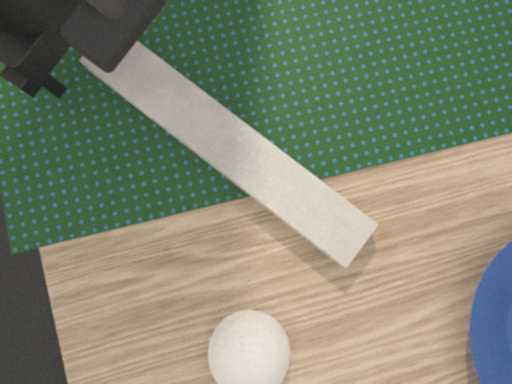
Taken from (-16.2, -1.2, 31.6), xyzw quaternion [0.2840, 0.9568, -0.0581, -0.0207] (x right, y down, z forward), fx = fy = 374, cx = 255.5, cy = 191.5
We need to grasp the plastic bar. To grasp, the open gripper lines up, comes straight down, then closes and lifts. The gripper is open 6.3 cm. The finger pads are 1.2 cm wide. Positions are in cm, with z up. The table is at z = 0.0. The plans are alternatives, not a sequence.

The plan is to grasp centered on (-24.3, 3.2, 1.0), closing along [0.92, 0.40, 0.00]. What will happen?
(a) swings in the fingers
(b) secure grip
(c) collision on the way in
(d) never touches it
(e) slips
c

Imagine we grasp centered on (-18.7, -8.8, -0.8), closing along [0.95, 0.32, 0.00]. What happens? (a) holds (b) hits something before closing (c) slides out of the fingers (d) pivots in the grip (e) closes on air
b

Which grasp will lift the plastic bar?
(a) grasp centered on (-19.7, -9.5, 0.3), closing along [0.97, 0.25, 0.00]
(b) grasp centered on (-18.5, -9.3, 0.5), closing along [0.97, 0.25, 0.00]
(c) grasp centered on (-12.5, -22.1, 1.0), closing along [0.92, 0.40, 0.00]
(b)

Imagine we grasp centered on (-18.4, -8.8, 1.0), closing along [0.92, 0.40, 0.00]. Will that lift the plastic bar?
Yes

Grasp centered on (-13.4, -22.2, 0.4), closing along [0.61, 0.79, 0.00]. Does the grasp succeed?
No
